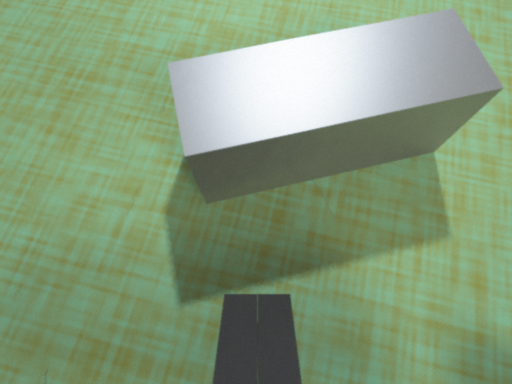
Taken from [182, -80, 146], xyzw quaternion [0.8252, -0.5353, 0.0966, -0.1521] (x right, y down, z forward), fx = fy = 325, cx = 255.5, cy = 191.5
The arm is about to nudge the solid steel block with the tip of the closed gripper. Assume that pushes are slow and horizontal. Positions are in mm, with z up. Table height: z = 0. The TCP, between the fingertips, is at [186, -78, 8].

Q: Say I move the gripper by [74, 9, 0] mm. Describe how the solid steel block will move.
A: It slides, and turns clockwise by about 15° (seen from above).

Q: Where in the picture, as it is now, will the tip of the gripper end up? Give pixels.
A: [302, 146]

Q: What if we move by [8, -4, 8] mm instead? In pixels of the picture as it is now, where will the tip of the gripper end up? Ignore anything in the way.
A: [275, 287]

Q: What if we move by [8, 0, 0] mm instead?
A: [264, 284]

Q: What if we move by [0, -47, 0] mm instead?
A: [368, 355]
